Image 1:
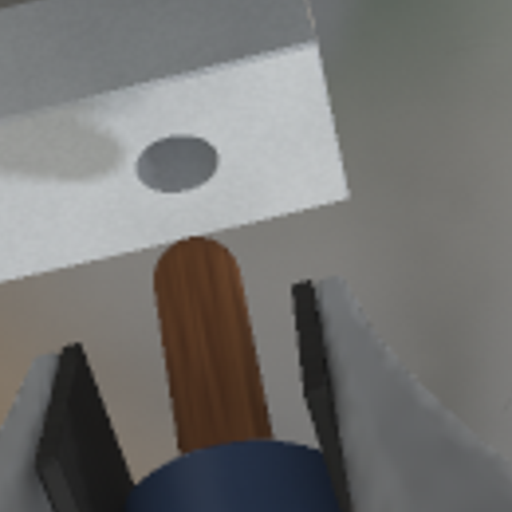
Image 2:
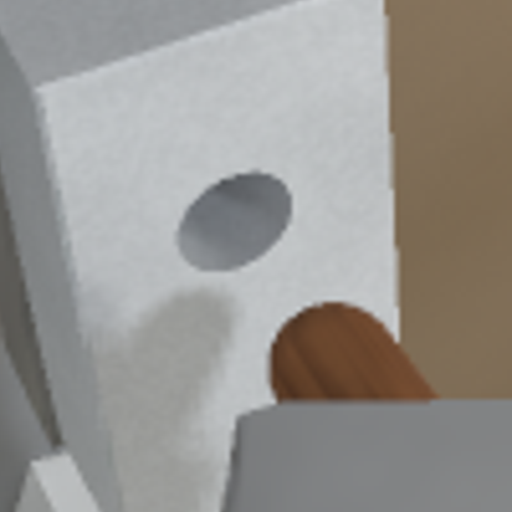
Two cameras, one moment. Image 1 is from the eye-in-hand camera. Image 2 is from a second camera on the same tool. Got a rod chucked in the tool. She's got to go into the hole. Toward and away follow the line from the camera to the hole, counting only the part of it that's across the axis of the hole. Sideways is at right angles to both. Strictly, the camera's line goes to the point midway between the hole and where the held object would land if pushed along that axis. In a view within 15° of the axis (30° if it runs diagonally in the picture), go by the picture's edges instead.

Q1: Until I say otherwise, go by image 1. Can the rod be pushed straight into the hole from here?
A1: Yes. It's lined up and straight, so slide it straight in.
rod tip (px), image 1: [191, 247]
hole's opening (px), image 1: [177, 164]
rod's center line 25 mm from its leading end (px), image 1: [228, 454]
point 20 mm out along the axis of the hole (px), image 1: [203, 312]
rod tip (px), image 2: [305, 326]
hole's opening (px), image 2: [235, 223]
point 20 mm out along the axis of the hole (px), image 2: [363, 407]
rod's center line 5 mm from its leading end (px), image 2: [338, 374]
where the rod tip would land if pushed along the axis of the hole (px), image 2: [234, 223]
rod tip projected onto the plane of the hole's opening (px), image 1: [177, 164]
